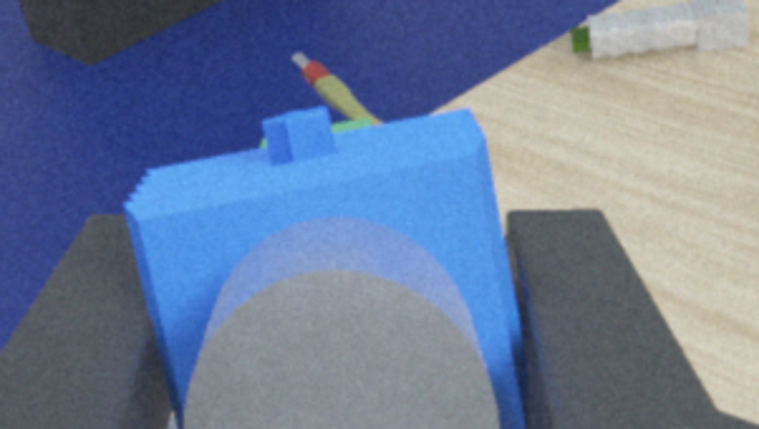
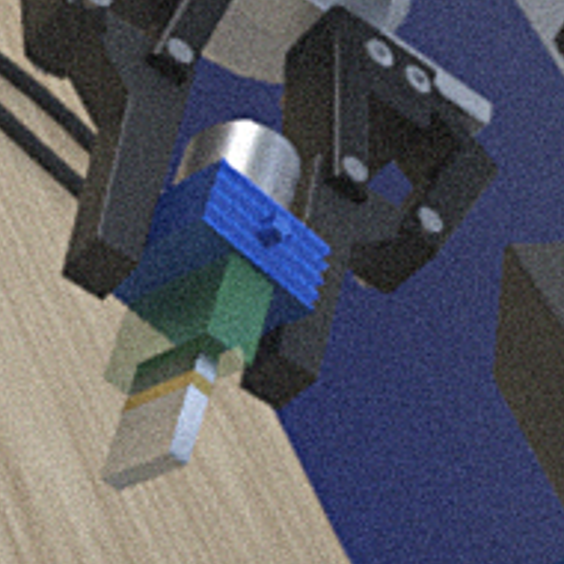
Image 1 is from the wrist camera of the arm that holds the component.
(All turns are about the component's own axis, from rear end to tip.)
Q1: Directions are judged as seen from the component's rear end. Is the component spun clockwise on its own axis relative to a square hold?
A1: no
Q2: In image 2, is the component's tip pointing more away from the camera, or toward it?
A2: toward
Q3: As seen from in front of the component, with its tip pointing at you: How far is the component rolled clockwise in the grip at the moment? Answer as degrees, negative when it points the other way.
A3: 10
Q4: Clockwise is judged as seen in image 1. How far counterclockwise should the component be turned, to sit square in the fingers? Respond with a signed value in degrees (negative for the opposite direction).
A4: -10
